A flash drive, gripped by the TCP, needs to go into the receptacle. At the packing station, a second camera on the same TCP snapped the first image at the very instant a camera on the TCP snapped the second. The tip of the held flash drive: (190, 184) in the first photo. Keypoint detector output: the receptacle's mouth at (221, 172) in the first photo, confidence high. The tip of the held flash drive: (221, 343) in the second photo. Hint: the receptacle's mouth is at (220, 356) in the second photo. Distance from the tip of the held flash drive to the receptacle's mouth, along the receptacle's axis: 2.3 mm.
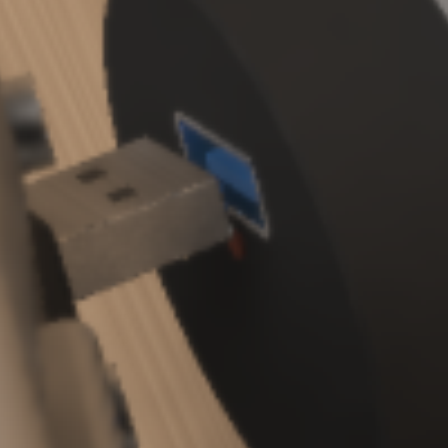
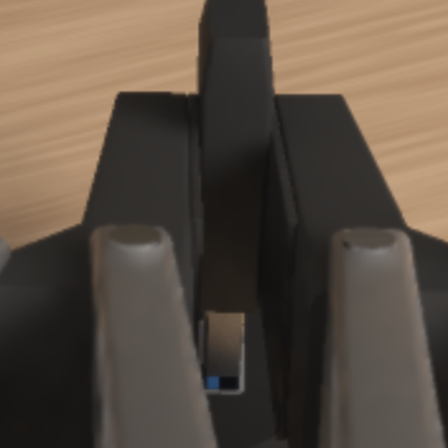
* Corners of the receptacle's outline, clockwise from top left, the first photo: (177, 117), (250, 165), (267, 231), (194, 180)
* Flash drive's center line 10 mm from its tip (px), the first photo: (57, 238)
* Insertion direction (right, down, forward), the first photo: [0.93, -0.32, 0.20]
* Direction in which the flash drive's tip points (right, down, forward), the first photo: [0.91, -0.33, 0.23]
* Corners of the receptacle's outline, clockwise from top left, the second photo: (202, 322), (239, 324), (239, 391), (201, 389)
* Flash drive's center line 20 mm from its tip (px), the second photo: (227, 224)
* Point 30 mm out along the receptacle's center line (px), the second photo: (231, 169)
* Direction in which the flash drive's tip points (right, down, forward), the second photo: [0.00, 0.76, 0.64]
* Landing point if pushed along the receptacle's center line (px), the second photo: (220, 356)
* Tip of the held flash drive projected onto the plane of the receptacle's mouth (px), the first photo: (221, 173)

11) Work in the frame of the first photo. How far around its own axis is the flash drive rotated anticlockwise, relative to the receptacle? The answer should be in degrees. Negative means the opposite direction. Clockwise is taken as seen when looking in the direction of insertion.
2

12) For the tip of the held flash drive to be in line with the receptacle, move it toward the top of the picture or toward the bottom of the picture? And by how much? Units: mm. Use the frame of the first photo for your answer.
0 mm
